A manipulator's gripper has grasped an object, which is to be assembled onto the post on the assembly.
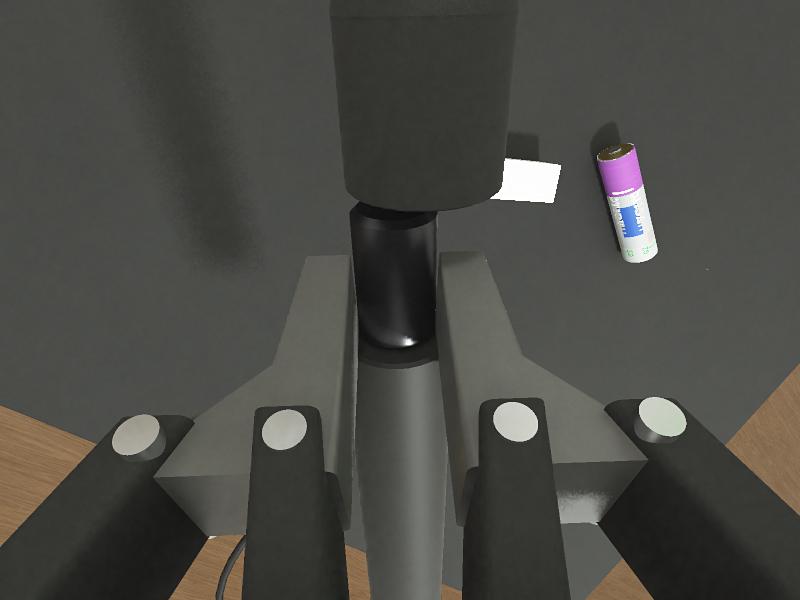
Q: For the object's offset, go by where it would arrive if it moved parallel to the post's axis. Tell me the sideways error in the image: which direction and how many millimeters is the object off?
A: Right, 4.5 mm
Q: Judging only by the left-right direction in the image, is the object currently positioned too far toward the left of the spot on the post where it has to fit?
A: No
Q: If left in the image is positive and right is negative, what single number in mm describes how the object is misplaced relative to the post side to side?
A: -4.5 mm
